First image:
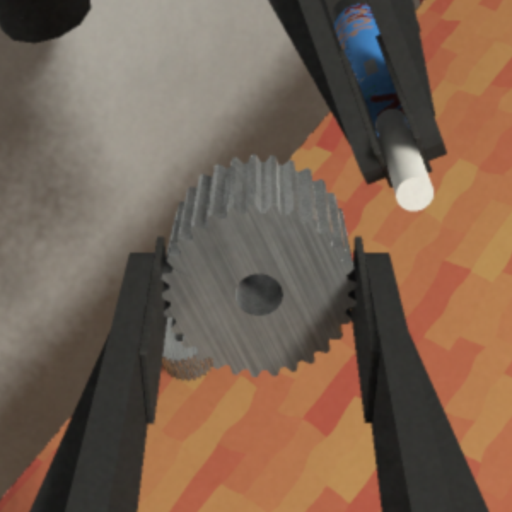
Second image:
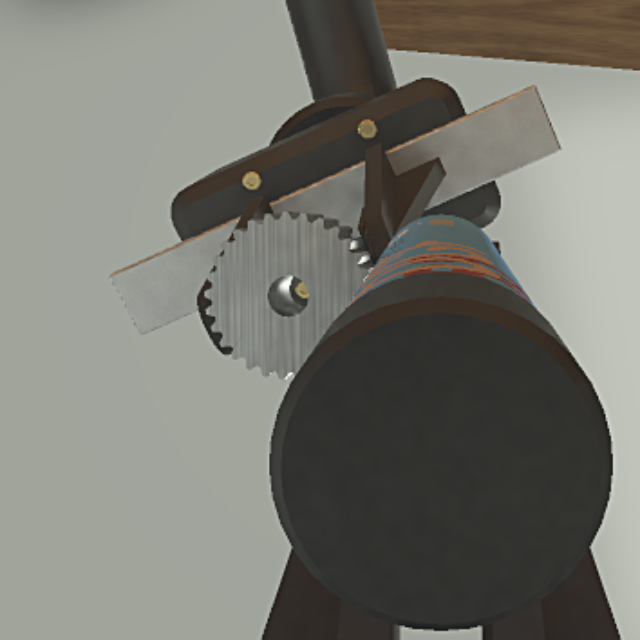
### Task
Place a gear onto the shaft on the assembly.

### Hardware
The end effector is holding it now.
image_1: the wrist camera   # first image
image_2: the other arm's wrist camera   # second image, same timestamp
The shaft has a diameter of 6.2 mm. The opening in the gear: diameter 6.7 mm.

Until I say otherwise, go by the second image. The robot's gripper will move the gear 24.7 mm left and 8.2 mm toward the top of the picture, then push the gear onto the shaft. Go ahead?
No. That move goes the wrong way. Tilt the gear's tail end 4° toward the top of the picture, pivoting on its leading end. Move the gear 24.7 mm right and 8.2 mm toward the top of the picture. Then push it straight on.
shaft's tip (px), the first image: (414, 194)
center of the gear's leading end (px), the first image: (259, 236)
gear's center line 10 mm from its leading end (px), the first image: (259, 265)
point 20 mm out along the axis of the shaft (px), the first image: (435, 254)
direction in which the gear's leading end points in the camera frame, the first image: [-0.01, -0.44, 0.90]
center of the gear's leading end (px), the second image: (288, 296)
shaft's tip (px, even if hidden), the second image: (441, 251)
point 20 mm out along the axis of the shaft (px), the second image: (441, 240)
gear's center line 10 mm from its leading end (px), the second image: (298, 292)
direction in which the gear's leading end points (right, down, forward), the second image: [-0.02, 0.05, -1.00]
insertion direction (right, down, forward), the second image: [0.00, 0.11, -0.99]
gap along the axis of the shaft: 10.1 mm
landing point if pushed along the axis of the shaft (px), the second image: (277, 305)
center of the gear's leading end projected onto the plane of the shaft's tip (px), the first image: (259, 207)
